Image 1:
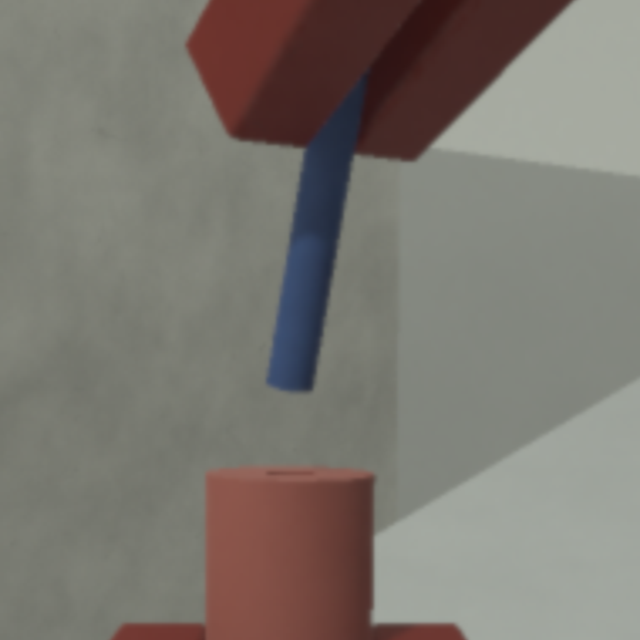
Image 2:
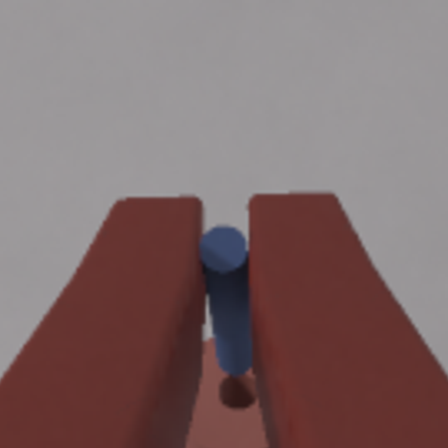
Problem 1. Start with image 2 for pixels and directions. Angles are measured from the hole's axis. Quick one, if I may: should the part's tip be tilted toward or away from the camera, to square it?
Toward

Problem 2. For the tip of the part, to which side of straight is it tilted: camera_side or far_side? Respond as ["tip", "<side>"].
["tip", "far_side"]

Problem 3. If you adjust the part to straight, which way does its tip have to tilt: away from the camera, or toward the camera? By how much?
Toward the camera, 14.4 degrees
